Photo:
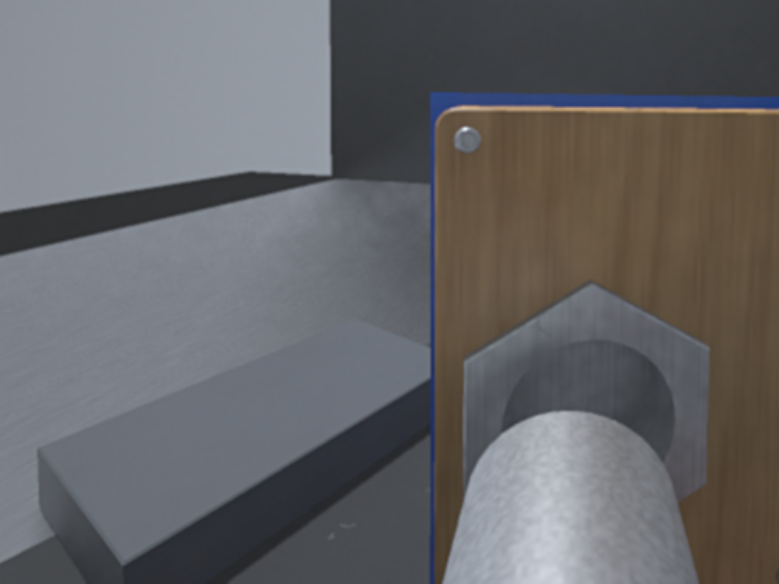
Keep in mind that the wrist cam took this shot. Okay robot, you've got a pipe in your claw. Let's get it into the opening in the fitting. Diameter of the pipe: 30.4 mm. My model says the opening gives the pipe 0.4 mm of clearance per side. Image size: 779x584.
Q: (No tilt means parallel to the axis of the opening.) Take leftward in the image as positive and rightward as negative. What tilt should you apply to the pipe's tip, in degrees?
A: 8°
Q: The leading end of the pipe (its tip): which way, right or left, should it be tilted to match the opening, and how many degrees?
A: Left, 8°
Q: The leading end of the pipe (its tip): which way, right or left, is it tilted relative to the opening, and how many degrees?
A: Right, 8°
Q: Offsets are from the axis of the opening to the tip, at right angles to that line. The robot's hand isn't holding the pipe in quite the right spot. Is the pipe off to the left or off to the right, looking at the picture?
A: It's off to the left.
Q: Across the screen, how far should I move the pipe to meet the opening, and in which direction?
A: 6.3 mm to the right
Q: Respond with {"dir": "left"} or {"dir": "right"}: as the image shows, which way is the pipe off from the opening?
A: {"dir": "left"}
